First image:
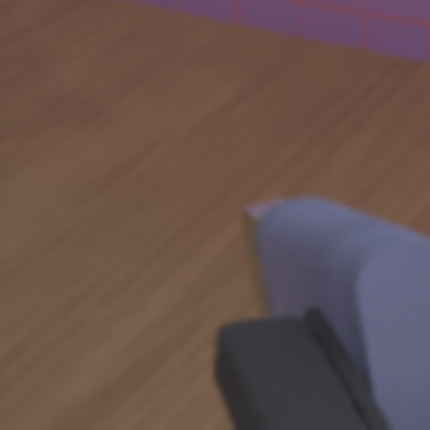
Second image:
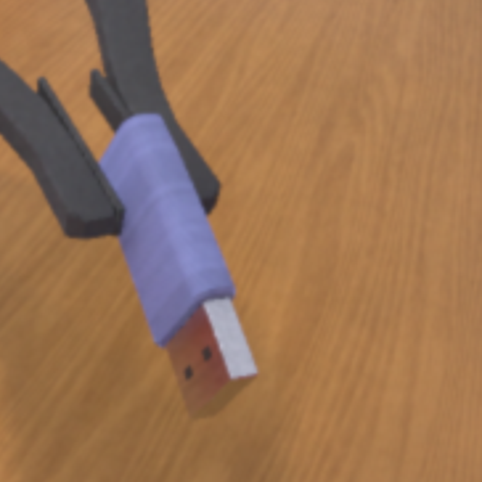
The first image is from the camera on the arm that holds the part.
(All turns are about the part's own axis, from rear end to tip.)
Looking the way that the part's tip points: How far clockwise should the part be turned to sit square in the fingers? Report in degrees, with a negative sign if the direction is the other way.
11
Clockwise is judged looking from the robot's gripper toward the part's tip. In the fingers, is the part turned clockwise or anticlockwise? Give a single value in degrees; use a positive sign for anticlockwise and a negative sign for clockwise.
11
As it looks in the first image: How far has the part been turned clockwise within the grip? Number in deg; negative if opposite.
-11
